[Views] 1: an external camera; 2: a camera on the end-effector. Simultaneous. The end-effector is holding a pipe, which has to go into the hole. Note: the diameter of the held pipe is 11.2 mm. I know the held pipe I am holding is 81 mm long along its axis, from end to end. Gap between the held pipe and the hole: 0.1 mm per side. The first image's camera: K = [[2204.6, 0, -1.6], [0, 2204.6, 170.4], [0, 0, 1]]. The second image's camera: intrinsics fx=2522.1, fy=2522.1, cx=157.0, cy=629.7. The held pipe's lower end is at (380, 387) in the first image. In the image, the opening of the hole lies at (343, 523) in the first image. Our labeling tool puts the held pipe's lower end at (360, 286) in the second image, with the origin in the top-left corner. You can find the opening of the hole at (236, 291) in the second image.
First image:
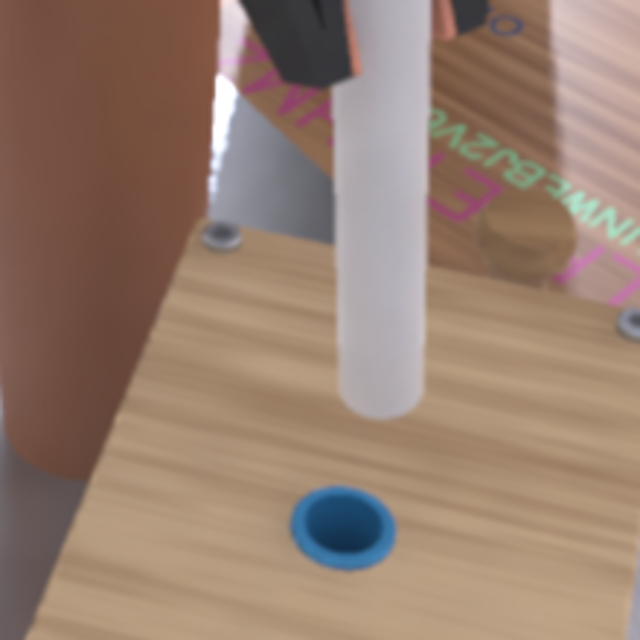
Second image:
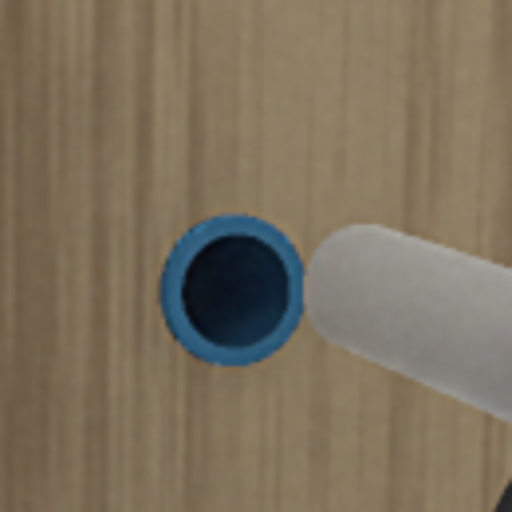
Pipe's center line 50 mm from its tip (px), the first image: (380, 109)
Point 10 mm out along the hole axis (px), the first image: (350, 477)
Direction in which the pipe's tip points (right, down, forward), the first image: [0.12, 0.73, 0.67]
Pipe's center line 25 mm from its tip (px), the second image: (487, 335)
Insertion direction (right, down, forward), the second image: [-0.27, -0.20, 0.94]
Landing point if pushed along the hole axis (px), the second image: (255, 264)
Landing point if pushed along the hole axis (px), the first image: (359, 538)
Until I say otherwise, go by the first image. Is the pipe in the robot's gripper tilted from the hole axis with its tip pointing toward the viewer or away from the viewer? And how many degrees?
Away, 4°
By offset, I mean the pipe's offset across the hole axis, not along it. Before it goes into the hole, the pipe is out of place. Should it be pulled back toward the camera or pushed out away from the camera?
Pushed out
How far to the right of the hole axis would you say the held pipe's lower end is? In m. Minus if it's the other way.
0.0024
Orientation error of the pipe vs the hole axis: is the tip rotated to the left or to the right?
Right
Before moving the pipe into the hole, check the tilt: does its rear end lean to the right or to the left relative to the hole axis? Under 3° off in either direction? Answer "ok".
Left
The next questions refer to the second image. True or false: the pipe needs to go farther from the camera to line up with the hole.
False
